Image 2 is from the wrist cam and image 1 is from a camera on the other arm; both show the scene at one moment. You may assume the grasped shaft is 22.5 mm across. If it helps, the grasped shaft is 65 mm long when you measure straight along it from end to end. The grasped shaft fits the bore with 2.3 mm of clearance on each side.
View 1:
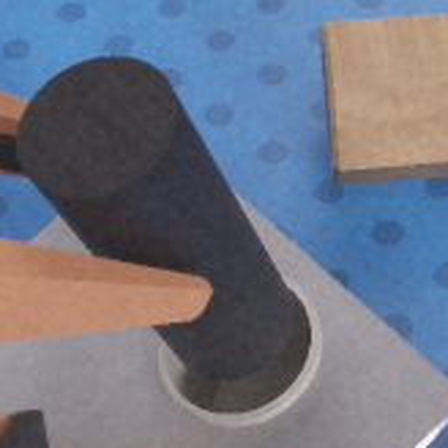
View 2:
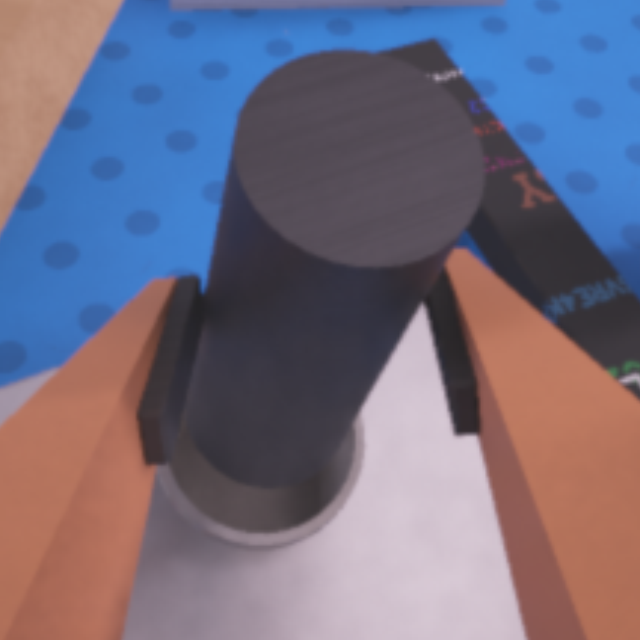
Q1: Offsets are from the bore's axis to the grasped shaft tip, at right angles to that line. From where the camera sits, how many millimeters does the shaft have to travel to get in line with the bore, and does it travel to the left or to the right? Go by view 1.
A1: 1.3 mm, to the left

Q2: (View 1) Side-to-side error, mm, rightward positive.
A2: 1.3 mm
